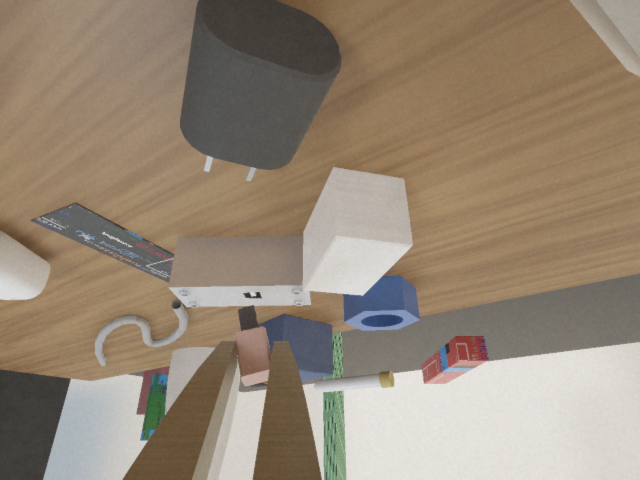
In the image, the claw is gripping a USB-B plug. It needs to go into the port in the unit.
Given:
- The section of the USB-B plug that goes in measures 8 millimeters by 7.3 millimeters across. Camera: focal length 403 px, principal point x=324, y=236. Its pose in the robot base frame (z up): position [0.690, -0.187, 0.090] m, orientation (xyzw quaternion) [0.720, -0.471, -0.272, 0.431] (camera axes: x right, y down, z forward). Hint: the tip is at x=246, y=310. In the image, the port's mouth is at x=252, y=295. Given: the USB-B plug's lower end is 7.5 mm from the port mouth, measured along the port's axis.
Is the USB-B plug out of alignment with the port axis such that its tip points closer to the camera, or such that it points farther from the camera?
Farther

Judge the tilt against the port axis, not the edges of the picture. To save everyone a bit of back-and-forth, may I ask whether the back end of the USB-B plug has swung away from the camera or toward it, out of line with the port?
Toward

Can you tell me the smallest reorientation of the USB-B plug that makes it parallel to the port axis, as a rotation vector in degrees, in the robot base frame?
[-10, -13, 0]

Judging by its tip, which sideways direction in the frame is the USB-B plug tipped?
Left

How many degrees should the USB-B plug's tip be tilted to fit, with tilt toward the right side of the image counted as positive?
13°
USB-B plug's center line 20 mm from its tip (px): x=254, y=352
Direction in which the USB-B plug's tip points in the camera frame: [-0.26, -0.77, 0.58]
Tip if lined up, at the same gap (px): x=251, y=311
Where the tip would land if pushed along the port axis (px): x=248, y=294
